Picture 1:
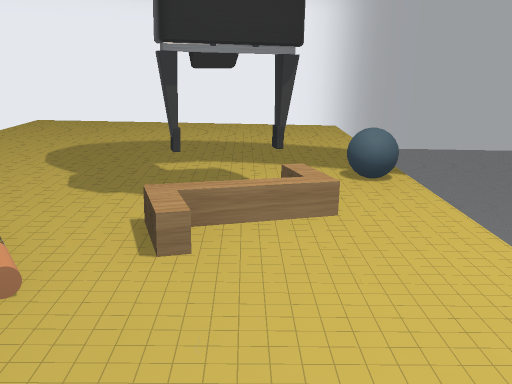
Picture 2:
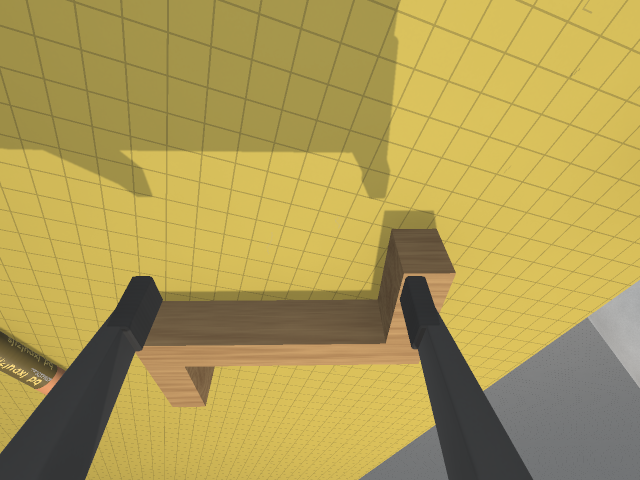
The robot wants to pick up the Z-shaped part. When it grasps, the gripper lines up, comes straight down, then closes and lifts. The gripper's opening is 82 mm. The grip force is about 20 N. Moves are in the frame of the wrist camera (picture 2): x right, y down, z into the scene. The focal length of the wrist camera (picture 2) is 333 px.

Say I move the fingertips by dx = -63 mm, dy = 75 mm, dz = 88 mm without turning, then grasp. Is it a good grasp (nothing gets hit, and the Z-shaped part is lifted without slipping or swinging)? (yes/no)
yes

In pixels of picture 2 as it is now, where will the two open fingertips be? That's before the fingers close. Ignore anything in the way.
[124, 392] and [262, 390]

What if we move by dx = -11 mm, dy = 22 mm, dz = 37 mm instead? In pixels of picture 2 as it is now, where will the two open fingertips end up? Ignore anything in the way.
[173, 325] and [357, 324]
